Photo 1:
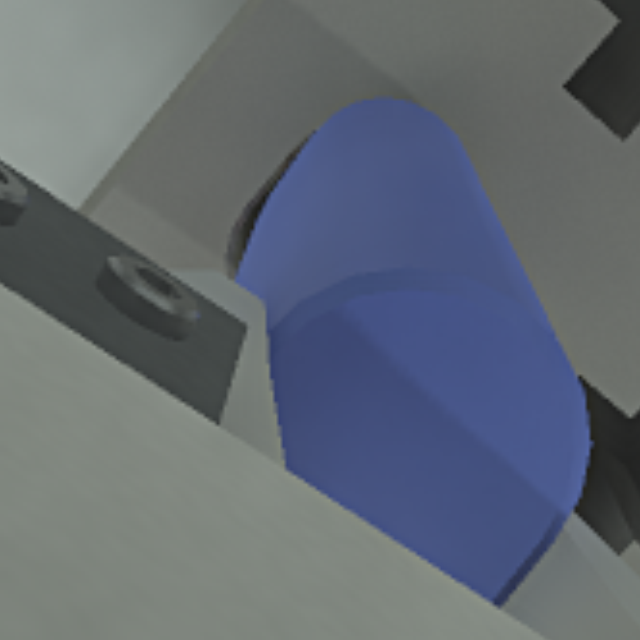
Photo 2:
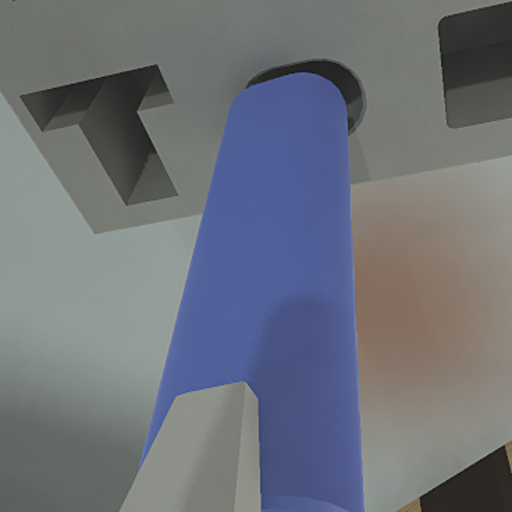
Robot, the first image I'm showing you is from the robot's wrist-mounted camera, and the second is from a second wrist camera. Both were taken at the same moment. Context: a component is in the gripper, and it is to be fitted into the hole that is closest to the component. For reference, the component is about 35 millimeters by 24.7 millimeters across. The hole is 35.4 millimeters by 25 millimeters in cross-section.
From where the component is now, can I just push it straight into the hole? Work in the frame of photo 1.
Not yet. Roll the component 4.7° clockwise, as seen from its tail end. Move the component 2.9 mm left and 3.8 mm toward the bottom of the picture. Then guide it straight in.

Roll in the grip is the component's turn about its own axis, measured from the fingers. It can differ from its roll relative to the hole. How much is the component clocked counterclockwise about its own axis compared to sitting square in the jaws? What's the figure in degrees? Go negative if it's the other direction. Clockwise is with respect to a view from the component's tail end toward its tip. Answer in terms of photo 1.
-0.7
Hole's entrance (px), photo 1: [342, 238]
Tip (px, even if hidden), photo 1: [362, 215]
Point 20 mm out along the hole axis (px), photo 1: [342, 267]
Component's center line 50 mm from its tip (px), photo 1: [363, 289]
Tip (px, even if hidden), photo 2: [287, 116]
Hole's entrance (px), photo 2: [303, 107]
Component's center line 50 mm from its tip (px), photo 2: [276, 224]
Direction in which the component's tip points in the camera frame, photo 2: [-0.01, -0.71, 0.70]
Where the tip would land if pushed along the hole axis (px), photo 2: [288, 111]
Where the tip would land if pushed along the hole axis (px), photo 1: [362, 211]
